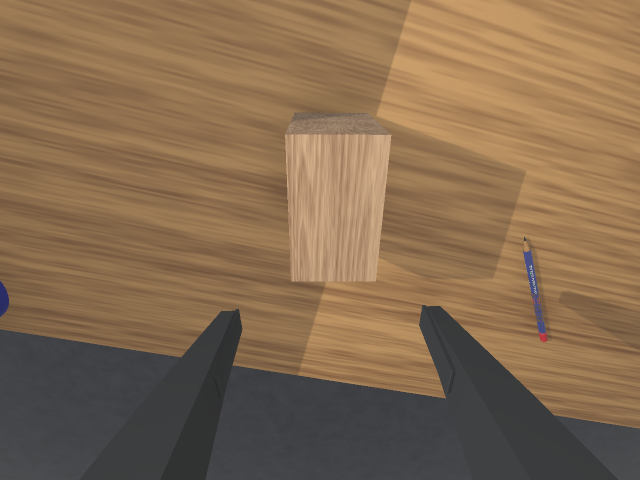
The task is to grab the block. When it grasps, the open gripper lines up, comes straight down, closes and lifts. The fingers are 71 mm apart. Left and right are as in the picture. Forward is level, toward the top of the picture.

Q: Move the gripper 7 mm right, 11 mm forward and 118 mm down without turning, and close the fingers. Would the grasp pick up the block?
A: Yes.
